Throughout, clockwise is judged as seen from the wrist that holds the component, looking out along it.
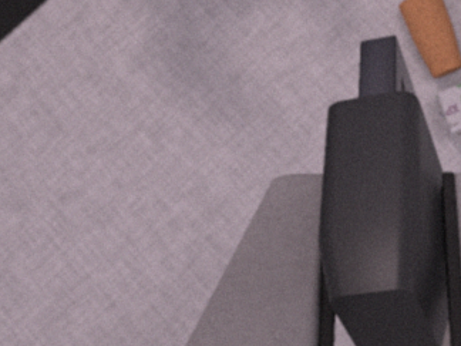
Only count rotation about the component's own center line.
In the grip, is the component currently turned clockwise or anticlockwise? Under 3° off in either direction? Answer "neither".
anticlockwise
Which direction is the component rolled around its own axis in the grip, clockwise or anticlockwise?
anticlockwise
